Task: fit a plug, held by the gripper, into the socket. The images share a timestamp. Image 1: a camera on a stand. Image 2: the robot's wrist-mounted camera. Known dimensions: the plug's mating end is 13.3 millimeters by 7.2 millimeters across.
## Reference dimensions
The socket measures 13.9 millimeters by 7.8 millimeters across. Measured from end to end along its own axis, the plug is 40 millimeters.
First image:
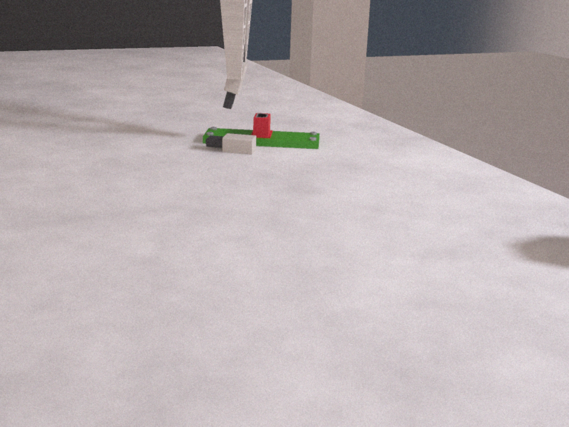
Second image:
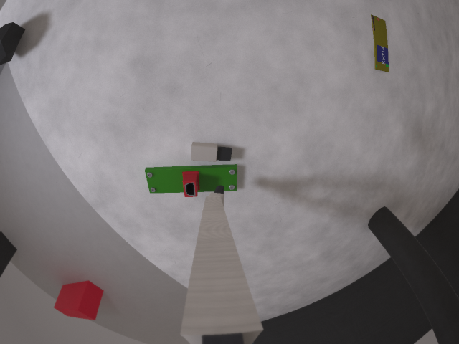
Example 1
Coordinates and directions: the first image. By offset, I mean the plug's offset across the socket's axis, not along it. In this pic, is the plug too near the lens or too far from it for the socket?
Too far
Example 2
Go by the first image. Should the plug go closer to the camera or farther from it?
Closer
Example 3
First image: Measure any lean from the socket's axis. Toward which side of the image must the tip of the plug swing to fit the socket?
Right
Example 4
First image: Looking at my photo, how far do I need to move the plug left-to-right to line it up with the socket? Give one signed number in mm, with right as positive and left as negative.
+30.4 mm
